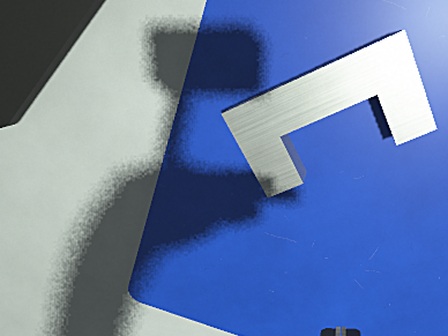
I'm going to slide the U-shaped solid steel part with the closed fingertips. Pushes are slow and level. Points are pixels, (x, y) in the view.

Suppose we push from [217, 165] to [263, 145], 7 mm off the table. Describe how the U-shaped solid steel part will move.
It slides along with almost no turn.
